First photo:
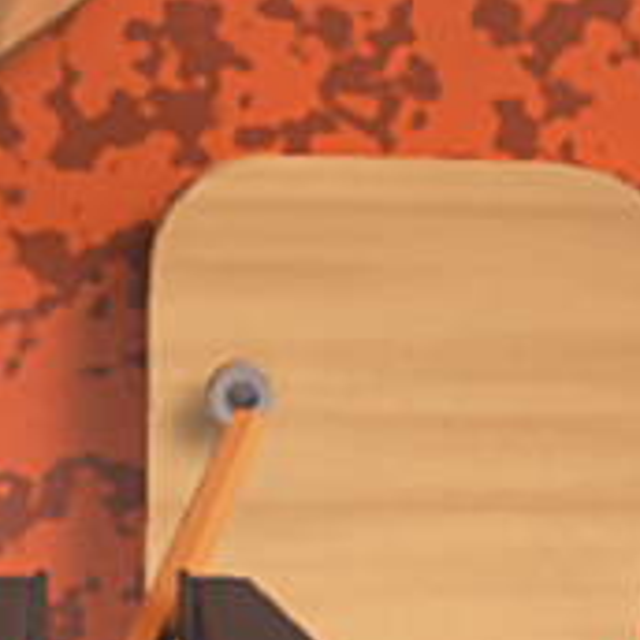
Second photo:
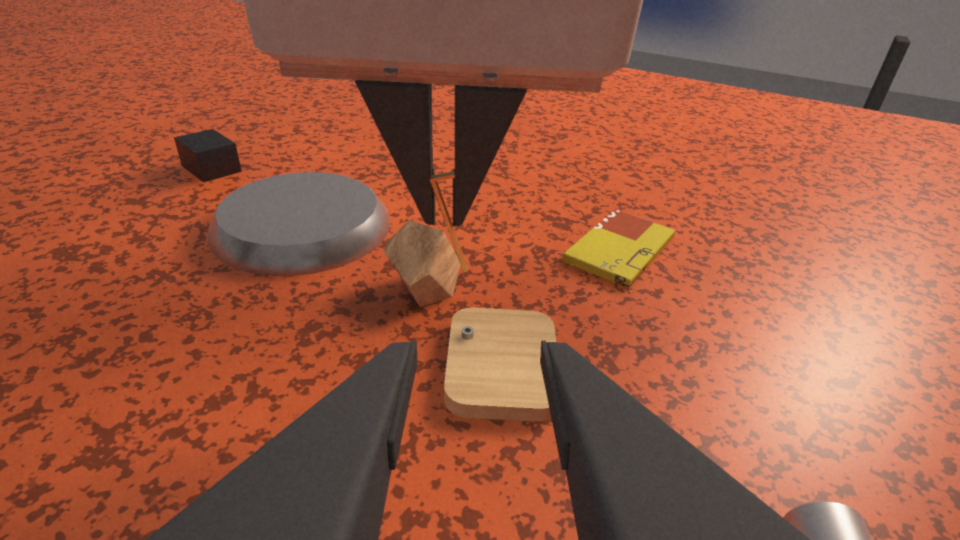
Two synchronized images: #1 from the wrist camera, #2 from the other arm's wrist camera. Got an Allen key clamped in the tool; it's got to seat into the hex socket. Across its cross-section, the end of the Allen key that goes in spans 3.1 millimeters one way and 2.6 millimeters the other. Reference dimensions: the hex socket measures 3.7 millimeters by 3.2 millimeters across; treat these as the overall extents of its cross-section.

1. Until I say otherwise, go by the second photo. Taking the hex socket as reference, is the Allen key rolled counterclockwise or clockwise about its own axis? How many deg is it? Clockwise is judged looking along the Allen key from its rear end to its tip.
Unclear from this view: somewhere between 17° clockwise and 13° counterclockwise. A closer look or another angle would help.
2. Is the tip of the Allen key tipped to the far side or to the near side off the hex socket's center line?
far side
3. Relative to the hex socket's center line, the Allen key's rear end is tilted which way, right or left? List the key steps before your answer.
Tip at (465, 270)
50 mm back along its center line: (437, 191)
If it were straight, that would be at (469, 175)
The difference has a component of 30.8 px left
At about 2.34 px/mm, that's 30.8 / 2.34 = 13.2 mm
Its rear end leans asin(13.2 / 50) = 15° that way, so its tip points right
Answer: left
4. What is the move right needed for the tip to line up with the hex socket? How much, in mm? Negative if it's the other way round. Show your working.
Tip at (465, 270), hex socket at (467, 330)
Gap along the axis ≈ 33.8 mm
Pushed straight in, it lands at (463, 323)
Its miss has a component of 4.3 px left
Scale that way ≈ 1.93 px/mm
Offset = 4.3 / 1.93 = 2.2 mm
Answer: 2.2
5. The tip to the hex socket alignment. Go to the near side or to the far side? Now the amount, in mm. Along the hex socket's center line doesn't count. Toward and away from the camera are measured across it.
near side, 5.3 mm
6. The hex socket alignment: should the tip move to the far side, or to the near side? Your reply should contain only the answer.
near side
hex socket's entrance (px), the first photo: (241, 397)
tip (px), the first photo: (247, 423)
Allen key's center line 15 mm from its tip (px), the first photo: (207, 514)
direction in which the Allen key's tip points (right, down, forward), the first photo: [0.26, -0.39, 0.88]
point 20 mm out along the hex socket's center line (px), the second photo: (469, 299)
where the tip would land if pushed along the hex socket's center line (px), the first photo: (219, 345)
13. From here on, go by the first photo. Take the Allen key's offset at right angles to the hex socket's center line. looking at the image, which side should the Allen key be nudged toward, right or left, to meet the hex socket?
right
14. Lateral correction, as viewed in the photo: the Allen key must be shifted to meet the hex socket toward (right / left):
Right
